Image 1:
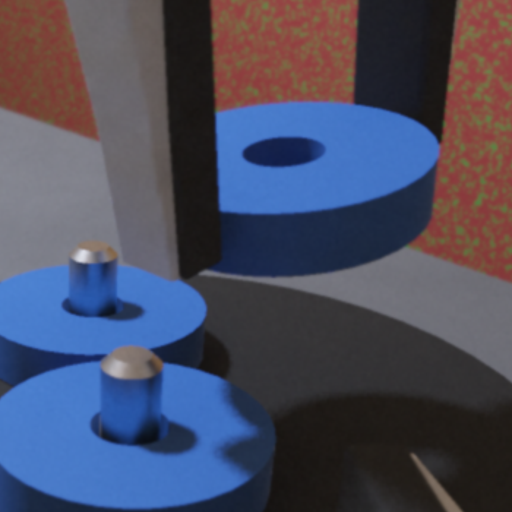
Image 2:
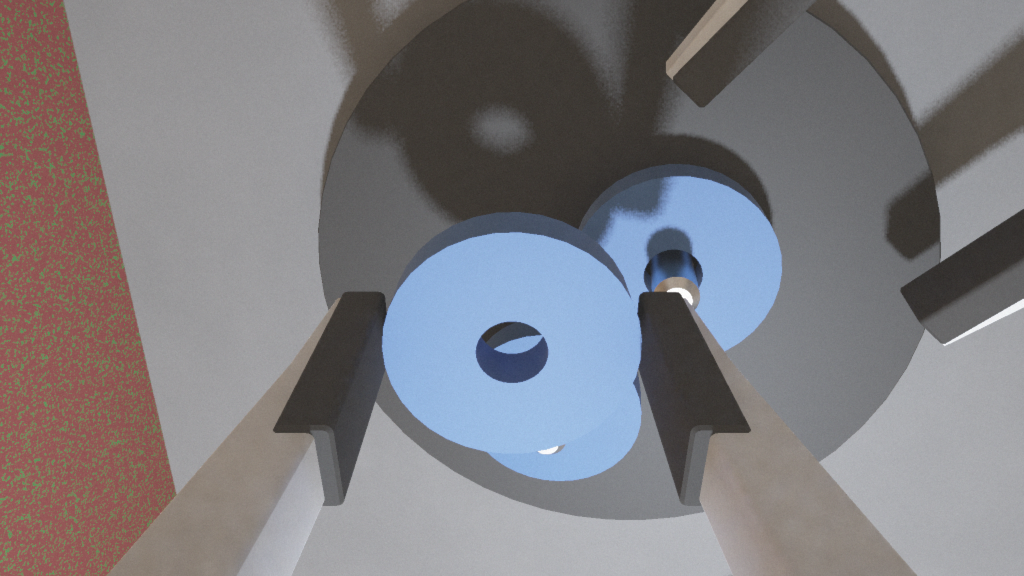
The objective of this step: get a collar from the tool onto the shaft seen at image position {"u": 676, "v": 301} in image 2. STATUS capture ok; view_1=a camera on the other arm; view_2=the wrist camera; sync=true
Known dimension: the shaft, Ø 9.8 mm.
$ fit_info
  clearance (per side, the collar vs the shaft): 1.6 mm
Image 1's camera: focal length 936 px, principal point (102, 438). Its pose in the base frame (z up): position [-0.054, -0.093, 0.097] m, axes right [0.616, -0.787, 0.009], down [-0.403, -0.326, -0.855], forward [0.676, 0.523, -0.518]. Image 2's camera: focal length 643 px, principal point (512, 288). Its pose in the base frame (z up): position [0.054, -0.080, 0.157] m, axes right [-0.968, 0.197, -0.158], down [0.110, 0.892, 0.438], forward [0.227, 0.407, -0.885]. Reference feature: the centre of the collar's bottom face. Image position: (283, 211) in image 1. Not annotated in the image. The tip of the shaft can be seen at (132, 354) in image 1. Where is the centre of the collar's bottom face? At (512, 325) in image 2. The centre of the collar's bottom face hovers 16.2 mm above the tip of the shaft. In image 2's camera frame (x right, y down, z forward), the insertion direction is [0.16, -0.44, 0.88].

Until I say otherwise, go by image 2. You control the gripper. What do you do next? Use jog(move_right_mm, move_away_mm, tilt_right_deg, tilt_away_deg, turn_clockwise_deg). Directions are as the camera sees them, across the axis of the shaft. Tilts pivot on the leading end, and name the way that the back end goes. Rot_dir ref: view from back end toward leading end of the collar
jog(32.3, 0.1, -9, 0, 0)
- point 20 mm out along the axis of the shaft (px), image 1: (135, 228)
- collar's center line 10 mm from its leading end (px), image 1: (283, 151)
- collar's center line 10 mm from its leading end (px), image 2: (512, 352)
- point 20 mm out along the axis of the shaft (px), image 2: (684, 351)
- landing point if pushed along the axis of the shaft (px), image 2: (523, 288)
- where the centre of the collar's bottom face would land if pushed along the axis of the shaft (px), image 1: (273, 303)
